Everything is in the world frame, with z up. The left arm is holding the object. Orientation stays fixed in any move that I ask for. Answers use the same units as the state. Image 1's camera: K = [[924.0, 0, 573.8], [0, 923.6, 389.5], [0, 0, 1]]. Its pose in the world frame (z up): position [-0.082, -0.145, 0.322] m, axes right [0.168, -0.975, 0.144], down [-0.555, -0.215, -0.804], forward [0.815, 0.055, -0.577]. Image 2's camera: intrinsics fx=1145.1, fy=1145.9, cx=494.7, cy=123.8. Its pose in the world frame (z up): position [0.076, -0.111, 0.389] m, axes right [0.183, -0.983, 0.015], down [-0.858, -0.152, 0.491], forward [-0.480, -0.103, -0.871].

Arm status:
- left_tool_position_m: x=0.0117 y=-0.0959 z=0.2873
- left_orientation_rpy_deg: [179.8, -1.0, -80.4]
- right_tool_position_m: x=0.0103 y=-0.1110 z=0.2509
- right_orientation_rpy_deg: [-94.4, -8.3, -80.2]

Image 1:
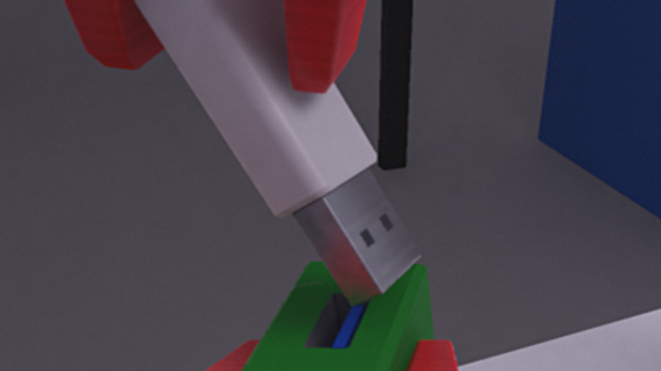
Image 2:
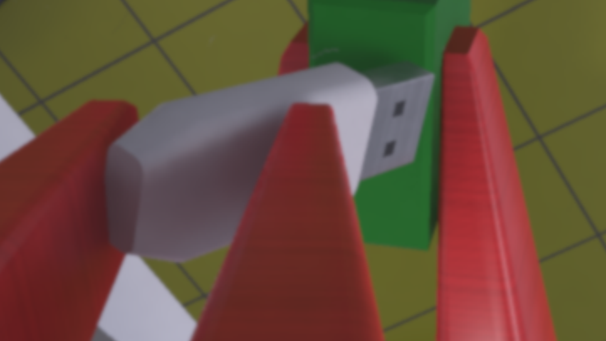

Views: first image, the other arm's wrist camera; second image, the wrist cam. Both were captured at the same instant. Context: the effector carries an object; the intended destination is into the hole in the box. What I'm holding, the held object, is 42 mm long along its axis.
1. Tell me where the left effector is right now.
x=0.0117 y=-0.0959 z=0.2873
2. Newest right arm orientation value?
[-94.4, -8.3, -80.2]
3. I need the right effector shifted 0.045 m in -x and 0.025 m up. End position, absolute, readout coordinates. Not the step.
x=-0.0347 y=-0.1110 z=0.2759
